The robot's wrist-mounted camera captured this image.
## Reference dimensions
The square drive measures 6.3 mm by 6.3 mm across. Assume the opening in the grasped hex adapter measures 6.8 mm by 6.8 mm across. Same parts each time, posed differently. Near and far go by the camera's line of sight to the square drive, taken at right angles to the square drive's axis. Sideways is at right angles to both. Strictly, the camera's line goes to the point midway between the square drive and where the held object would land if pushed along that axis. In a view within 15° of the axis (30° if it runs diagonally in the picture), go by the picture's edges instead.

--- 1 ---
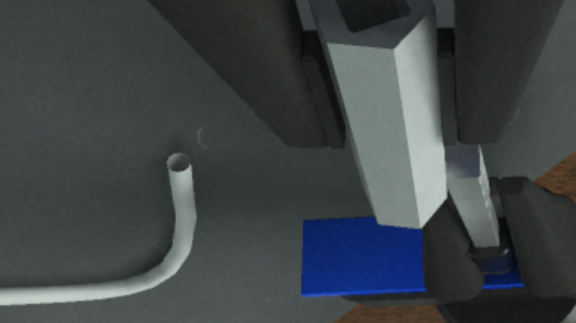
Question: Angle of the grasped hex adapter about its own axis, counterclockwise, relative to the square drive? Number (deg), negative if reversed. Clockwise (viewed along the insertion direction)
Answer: 22
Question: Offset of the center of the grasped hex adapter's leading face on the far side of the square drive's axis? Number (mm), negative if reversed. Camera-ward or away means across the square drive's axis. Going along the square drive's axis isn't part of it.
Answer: -1.4
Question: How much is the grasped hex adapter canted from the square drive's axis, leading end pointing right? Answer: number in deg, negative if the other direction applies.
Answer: -9
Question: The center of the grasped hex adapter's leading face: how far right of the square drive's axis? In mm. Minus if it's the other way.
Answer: -10.6
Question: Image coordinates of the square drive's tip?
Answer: (460, 159)
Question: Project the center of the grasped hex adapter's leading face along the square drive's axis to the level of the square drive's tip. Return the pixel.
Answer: (407, 196)
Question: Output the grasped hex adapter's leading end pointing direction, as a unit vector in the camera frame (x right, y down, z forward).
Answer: [0.00, 0.46, 0.89]

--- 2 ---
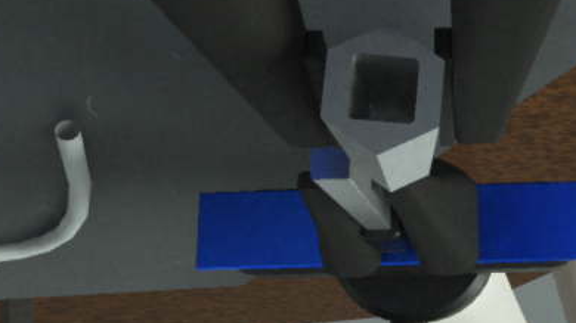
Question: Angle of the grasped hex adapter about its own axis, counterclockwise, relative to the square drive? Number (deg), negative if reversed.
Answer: -6
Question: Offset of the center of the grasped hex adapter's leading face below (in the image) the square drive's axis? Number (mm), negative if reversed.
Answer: -1.4
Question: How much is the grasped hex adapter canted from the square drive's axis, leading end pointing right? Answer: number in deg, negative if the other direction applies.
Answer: -4
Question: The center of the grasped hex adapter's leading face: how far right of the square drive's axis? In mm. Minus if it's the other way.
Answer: 10.6
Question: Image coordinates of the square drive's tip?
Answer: (330, 160)
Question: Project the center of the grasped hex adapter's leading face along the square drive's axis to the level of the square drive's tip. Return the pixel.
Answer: (395, 152)
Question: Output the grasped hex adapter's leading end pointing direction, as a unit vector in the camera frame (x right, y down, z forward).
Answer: [-0.07, 0.13, 0.99]

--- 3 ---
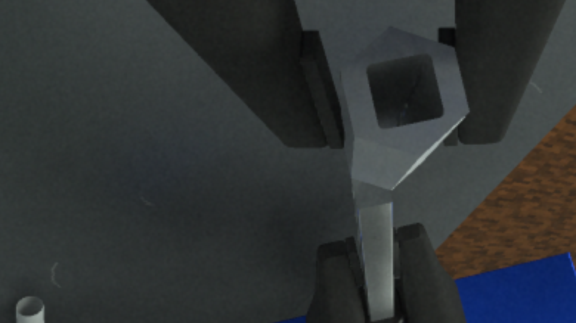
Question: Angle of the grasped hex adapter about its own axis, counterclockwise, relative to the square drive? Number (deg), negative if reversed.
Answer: 1
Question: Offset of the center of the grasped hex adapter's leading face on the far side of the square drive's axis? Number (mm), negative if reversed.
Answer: 0.4
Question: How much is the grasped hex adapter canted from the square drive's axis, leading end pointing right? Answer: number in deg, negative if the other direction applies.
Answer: -3
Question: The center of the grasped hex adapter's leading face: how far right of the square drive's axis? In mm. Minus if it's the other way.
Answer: 2.2
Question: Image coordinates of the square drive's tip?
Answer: (371, 190)
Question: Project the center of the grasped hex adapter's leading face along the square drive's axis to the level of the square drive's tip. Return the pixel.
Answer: (383, 187)
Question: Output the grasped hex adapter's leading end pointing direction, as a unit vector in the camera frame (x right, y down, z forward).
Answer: [-0.16, 0.12, 0.98]

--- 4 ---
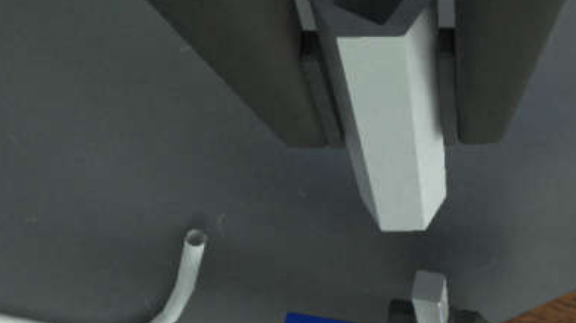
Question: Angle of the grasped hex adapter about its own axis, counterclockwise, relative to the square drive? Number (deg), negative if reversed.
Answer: -19
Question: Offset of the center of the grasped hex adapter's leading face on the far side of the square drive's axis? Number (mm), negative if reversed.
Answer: 1.1
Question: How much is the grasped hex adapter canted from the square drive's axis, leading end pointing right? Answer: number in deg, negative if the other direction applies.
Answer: -1
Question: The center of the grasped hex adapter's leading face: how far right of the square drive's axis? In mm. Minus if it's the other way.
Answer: -1.6
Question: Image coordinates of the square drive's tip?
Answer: (428, 286)
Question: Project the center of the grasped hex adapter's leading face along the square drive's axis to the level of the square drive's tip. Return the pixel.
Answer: (420, 282)
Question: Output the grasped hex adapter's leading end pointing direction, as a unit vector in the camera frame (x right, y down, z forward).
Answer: [0.00, 0.49, 0.87]
